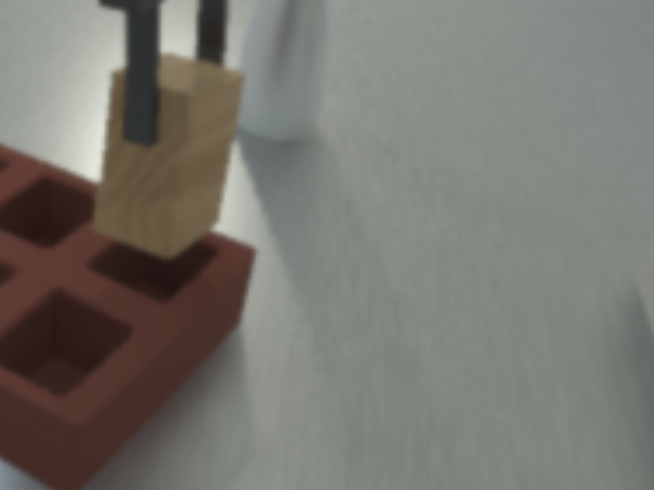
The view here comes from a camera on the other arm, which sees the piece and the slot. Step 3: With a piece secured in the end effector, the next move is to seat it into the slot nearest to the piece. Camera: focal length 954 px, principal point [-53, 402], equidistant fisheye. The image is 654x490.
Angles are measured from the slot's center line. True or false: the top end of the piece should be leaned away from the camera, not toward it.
False
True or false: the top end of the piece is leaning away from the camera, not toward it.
True
